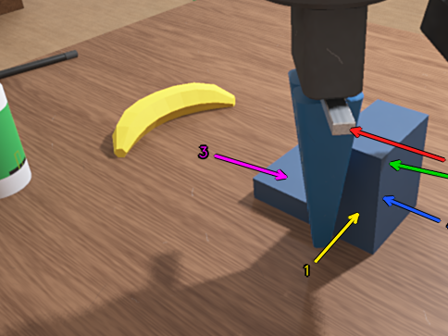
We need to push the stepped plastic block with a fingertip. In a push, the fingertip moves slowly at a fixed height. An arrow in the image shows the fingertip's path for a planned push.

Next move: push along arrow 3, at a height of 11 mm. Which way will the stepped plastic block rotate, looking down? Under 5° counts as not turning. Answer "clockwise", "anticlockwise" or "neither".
neither
